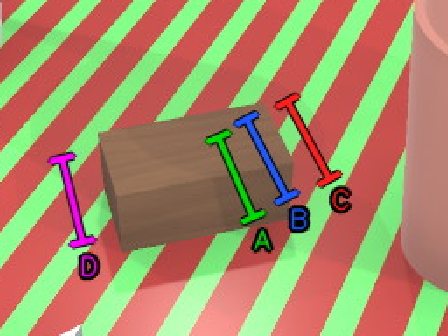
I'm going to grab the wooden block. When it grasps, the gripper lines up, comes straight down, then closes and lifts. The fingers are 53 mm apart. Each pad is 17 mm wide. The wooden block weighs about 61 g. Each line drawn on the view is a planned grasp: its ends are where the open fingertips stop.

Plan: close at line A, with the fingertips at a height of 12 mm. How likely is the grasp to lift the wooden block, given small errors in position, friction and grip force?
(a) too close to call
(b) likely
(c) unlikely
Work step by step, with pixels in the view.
Open fingertips: (218, 137) and (253, 217)
Way in: clear.
The fingers overlap it by 22 mm from their tips.
Width at the pads: 39 mm
Once gripped, the pads press on it head-on.
Weight: about 61 g
Center of mass: (194, 176), 19 mm horizontally from the middle of where it's gripped
The pads can hold that.
Answer: b
